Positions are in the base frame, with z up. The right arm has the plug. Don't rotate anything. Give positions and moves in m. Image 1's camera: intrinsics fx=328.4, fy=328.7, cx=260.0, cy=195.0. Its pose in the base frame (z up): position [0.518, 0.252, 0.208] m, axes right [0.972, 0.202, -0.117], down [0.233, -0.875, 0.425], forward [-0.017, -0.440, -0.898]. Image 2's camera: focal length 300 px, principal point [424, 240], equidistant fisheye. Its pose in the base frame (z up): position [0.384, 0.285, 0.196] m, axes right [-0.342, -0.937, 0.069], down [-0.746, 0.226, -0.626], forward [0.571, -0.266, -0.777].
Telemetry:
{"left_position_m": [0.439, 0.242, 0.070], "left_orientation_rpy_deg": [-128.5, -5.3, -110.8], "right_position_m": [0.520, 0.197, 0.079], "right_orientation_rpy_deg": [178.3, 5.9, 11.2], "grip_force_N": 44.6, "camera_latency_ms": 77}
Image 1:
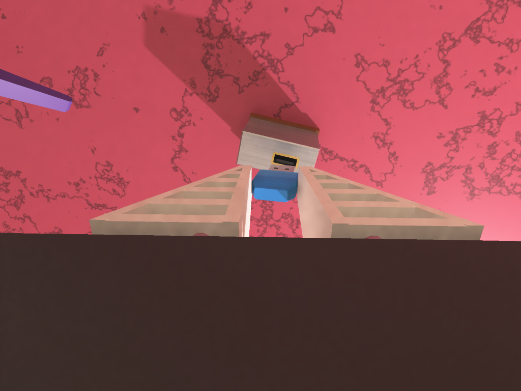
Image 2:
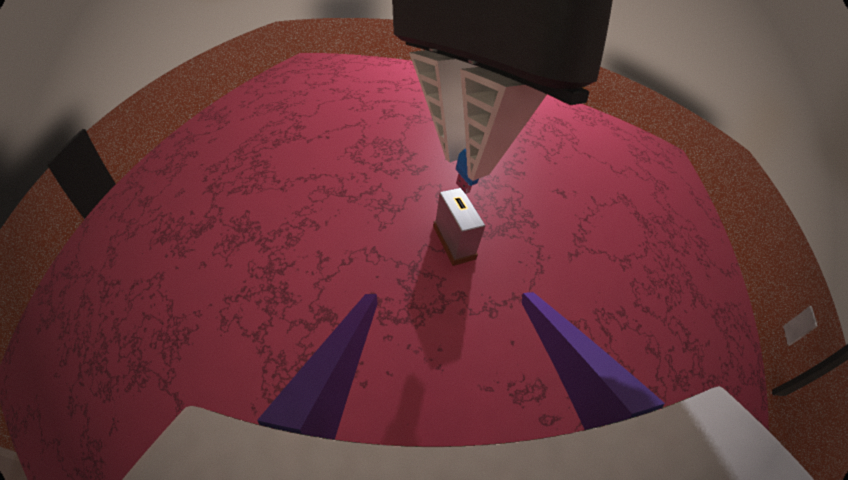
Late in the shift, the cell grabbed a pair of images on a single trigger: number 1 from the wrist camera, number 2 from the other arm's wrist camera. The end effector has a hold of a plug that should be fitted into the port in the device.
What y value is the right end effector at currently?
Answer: 0.197

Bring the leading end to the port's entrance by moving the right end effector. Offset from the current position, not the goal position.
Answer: [0.000, -0.001, -0.016]
